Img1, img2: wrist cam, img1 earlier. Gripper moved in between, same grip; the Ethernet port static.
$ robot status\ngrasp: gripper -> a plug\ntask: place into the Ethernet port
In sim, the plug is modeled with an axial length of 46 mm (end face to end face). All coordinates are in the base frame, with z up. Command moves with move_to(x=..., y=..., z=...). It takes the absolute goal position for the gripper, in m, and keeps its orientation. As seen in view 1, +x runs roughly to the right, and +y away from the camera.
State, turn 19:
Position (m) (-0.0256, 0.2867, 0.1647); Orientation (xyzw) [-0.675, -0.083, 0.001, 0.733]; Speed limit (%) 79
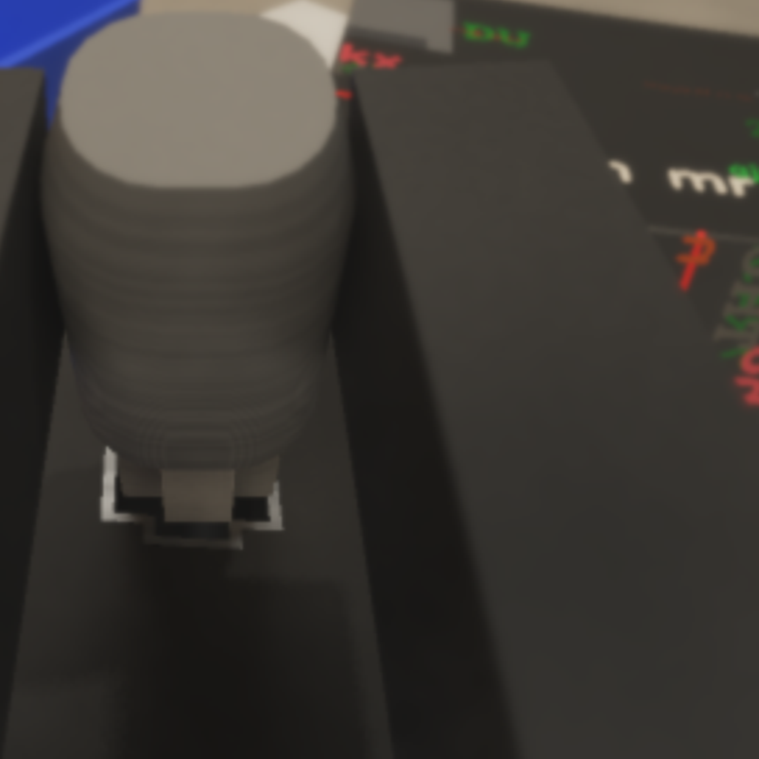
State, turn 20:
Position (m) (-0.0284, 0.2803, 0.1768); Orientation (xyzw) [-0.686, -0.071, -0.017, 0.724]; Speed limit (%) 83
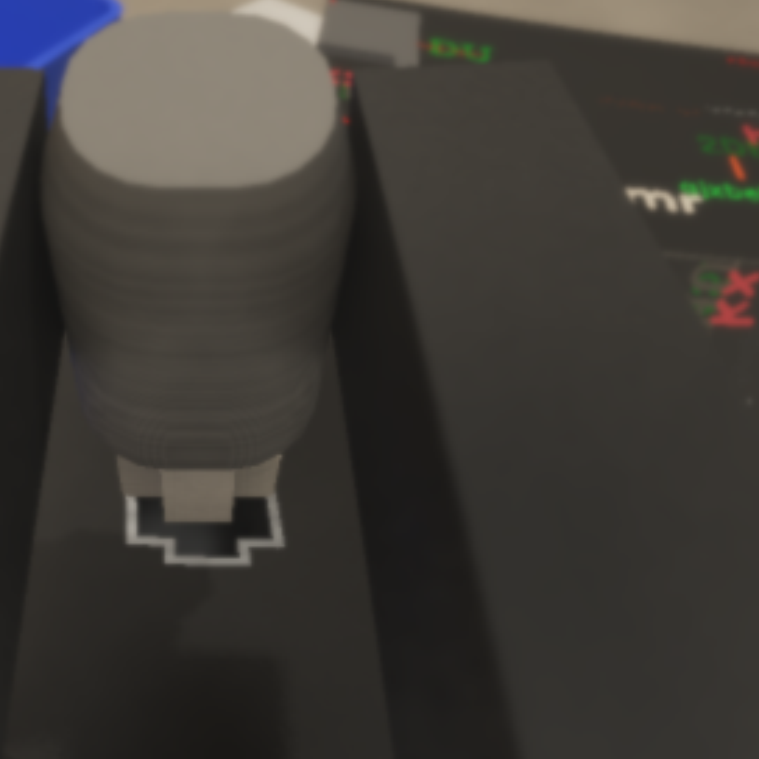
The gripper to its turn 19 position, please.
move_to(x=-0.0256, y=0.2867, z=0.1647)
